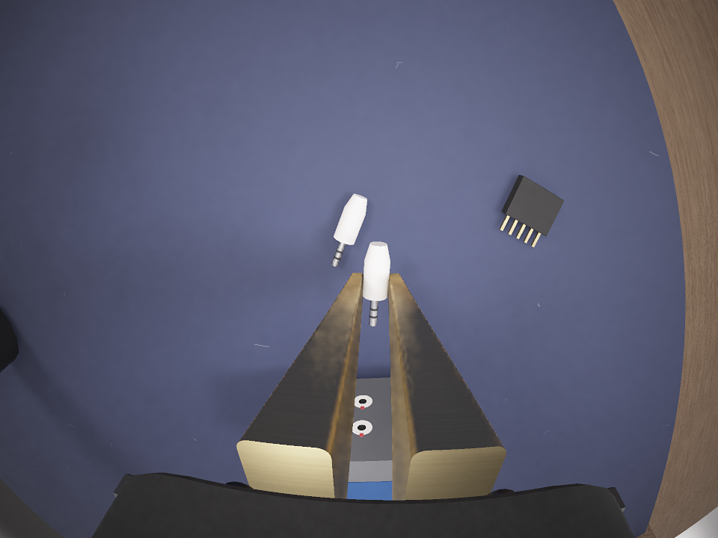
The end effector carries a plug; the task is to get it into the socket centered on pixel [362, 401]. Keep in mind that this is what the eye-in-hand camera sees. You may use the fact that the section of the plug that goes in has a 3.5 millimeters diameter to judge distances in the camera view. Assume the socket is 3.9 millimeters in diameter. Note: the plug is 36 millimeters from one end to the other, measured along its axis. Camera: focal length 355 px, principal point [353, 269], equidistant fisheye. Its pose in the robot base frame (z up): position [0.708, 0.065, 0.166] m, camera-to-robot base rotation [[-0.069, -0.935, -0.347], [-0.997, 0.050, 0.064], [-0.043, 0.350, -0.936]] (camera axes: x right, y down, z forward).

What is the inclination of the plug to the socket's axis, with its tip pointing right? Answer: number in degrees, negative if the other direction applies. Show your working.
Tip at [372, 325]
30 mm back along its center line: [377, 258]
If it were straight, that would be at [369, 258]
The difference has a component of 8.6 px right
At about 2.54 px/mm, that's 8.6 / 2.54 = 3.4 mm
Its rear end leans asin(3.4 / 30) = 7° that way, so its tip points left
Answer: -7
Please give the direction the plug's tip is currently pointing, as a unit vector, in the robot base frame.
[-0.99, 0.11, 0.00]
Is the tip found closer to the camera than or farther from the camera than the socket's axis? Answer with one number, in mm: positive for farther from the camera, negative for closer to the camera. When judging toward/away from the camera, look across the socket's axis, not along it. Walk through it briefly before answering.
Tip at [372, 325], socket at [362, 401]
Gap along the axis ≈ 43.9 mm
Pushed straight in, it lands at [376, 401]
Its miss has a component of 1.4 px closer to the camera
Scale that way ≈ 1.32 px/mm
Offset = 1.4 / 1.32 = 1.1 mm
Answer: -1.1
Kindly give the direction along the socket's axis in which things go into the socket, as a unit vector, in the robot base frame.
[-1.00, 0.00, 0.00]
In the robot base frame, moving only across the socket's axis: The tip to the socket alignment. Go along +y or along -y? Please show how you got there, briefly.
Move right ≈ -6.8 mm, along [0.00, -1.00, -0.05]
Move farther from the camera ≈ 1.0 mm, along [0.00, 0.05, -1.00]
y: -6.8 × -1.0 + 1.0 × 0.05 = 6.8 mm
Answer: +y
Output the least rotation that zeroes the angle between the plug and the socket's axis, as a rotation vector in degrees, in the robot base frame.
[0, 0, 6]
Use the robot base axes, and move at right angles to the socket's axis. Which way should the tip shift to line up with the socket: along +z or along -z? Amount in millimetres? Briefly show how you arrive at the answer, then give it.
Move right ≈ -6.8 mm, along [0.00, -1.00, -0.05]
Move farther from the camera ≈ 1.0 mm, along [0.00, 0.05, -1.00]
z: -6.8 × -0.05 + 1.0 × -1.0 = -0.7 mm
Answer: -z, 0.7 mm
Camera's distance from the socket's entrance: 17.9 cm
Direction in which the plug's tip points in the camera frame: [-0.04, 0.94, 0.35]
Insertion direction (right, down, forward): [0.07, 0.94, 0.35]
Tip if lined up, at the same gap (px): [356, 325]
